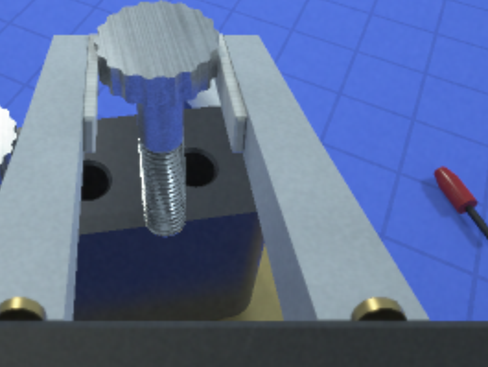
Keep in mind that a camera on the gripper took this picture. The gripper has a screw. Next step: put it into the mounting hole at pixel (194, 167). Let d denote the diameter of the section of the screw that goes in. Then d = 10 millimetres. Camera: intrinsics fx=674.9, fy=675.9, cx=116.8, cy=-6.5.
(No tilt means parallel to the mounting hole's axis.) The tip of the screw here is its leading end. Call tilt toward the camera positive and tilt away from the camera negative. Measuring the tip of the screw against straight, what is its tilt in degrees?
+3°
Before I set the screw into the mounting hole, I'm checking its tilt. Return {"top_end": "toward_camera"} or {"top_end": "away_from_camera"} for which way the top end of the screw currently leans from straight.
{"top_end": "away_from_camera"}
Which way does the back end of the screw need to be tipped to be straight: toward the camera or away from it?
The back end needs to be tipped toward the camera.
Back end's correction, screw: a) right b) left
a
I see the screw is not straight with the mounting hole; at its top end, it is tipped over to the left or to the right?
It is tipped to the left.
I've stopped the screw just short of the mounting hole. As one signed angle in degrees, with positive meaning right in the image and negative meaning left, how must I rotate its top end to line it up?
5°
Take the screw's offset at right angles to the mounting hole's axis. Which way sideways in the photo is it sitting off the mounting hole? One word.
left
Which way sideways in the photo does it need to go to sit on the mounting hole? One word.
right
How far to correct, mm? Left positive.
-5.9 mm
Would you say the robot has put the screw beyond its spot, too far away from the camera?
No
